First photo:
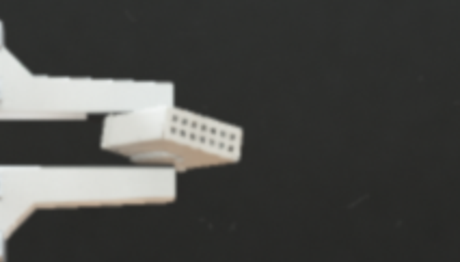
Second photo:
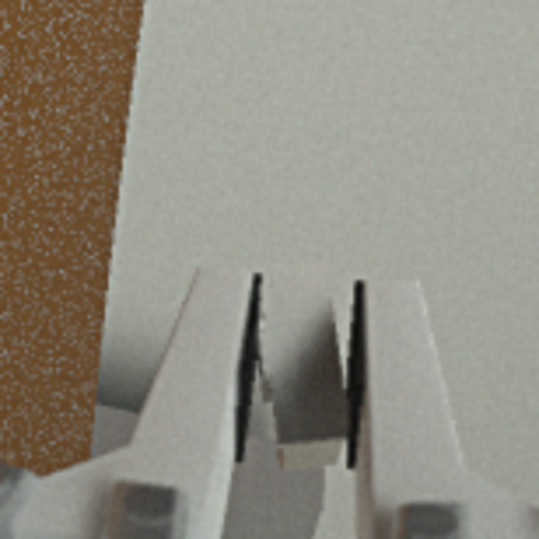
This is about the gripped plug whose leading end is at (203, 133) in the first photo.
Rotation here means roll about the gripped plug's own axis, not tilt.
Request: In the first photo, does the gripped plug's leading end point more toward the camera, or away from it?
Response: toward
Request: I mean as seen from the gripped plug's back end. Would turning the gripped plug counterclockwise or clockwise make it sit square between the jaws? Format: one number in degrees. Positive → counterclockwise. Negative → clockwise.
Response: -11
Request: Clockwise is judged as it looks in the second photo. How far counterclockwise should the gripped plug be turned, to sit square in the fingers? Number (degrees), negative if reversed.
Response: -11
